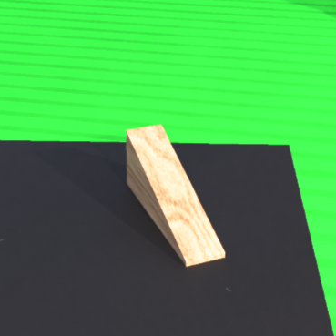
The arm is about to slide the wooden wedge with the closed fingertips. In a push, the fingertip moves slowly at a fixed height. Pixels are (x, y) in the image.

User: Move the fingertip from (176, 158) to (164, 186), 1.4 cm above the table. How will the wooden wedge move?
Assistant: It slides, and turns counterclockwise by about 25° (seen from above).
